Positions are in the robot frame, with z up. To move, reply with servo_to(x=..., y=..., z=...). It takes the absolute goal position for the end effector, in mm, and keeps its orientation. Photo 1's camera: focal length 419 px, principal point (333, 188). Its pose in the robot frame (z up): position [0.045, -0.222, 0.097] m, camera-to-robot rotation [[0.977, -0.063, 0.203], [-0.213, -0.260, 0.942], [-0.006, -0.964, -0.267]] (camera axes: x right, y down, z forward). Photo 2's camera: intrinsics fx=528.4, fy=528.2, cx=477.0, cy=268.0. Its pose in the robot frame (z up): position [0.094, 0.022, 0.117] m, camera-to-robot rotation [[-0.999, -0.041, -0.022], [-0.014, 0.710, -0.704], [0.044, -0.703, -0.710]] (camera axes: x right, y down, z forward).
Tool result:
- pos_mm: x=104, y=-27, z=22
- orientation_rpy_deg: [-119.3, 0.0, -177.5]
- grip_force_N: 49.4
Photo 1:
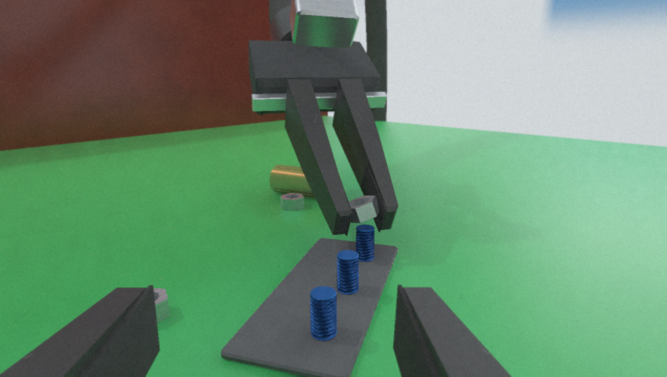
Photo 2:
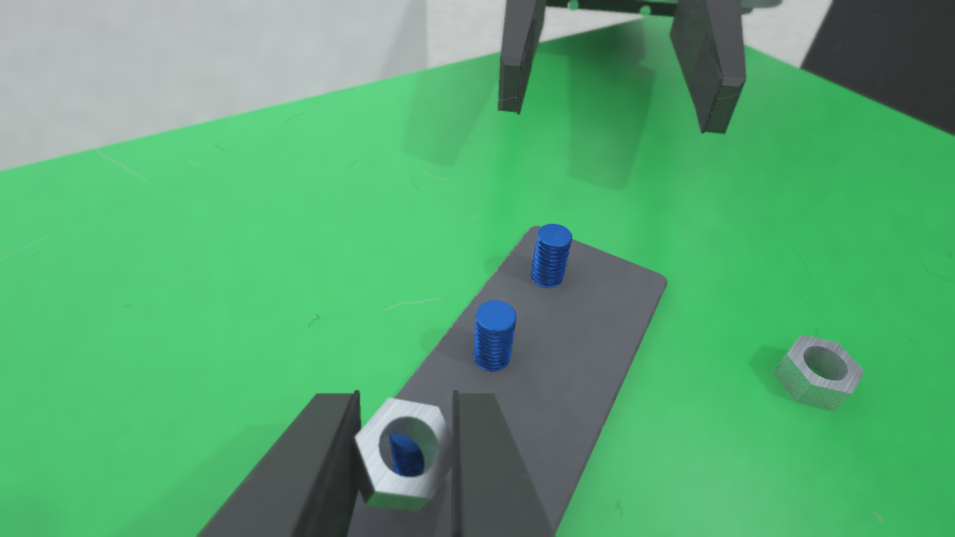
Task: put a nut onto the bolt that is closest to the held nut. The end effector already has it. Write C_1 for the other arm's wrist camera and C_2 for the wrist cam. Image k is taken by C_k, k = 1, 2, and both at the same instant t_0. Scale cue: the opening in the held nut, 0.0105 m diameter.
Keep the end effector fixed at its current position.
servo_to(x=104, y=-27, z=22)
